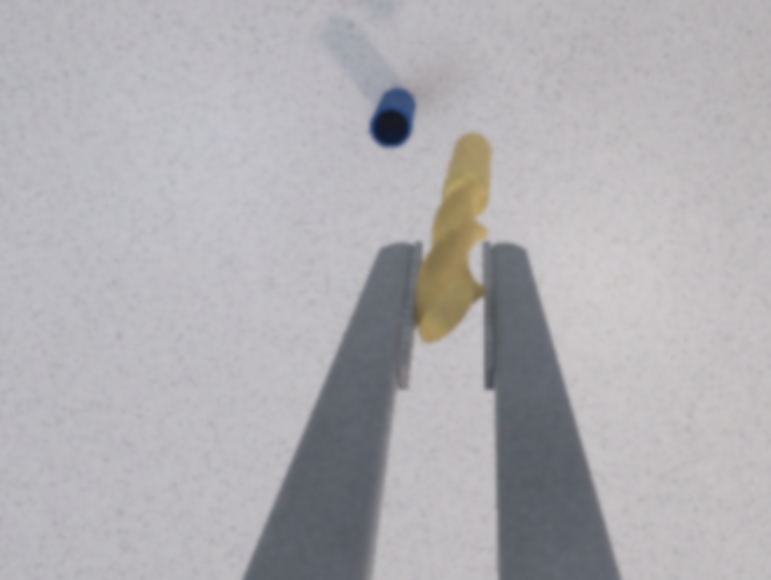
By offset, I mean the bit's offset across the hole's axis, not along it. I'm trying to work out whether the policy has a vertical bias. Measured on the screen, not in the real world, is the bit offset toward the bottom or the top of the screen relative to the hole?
Bottom

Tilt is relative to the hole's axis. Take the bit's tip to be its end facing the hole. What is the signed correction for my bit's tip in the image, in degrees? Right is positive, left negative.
-5°

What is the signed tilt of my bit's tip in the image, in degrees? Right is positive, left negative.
5°

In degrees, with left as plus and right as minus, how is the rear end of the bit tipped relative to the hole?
+5°

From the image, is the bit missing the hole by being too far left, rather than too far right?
No
